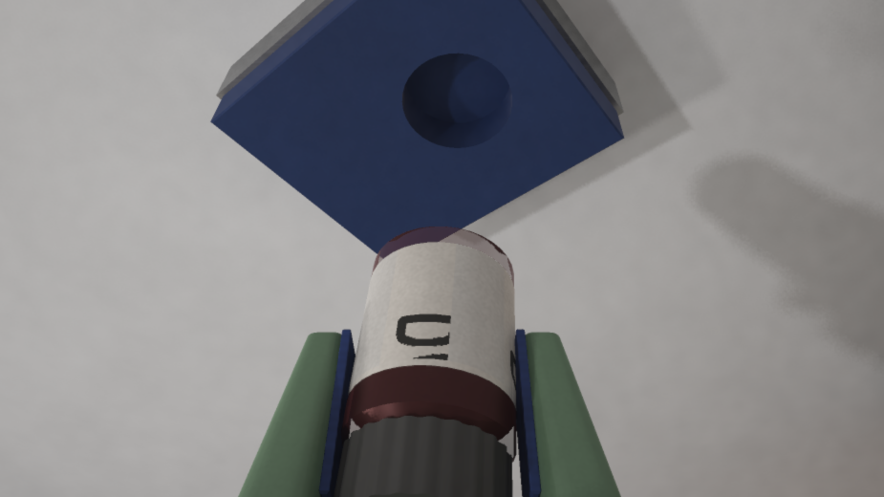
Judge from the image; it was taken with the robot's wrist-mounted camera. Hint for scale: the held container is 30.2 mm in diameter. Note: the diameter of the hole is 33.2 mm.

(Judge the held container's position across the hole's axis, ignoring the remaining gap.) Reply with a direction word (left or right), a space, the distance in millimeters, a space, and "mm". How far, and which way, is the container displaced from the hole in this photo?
left 1.8 mm
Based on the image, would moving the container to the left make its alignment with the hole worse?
Yes
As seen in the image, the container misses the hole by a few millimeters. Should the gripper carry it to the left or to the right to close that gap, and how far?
To the right, 1.8 mm
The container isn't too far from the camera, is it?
No, it isn't.
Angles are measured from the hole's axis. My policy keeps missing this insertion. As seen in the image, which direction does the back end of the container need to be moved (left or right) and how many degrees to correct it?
Right, 2 degrees
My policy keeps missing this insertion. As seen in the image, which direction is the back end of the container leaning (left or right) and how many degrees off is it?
Left, 2 degrees
